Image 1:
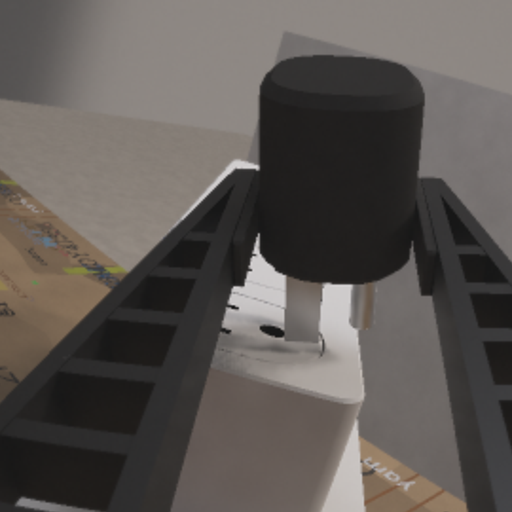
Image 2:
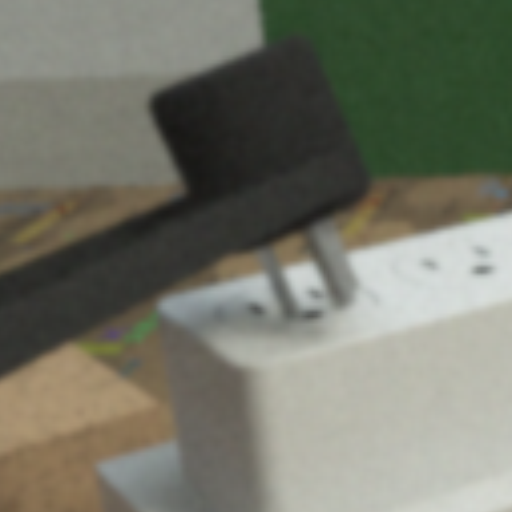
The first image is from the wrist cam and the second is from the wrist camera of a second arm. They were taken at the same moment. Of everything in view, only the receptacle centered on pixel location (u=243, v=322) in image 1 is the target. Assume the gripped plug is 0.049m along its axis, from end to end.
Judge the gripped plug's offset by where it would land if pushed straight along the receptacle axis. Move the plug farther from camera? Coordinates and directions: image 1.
No

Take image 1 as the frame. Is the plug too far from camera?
Yes

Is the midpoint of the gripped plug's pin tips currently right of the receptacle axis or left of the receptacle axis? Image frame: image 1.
Right

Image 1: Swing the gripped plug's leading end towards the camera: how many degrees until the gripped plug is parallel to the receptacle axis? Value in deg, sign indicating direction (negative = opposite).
14

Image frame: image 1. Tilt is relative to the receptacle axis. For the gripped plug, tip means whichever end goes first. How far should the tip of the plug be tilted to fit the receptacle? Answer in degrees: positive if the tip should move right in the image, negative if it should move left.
-13°
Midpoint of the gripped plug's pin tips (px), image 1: [330, 323]
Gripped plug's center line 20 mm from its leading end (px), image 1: [335, 230]
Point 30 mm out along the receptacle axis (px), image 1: [286, 173]
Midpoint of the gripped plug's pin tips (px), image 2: [335, 305]
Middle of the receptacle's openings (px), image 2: [297, 307]
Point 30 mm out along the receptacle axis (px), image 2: [279, 159]
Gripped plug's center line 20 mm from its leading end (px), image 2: [290, 208]
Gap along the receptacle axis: 4 mm
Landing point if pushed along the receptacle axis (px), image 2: [337, 327]
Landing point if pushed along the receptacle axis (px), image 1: [324, 343]
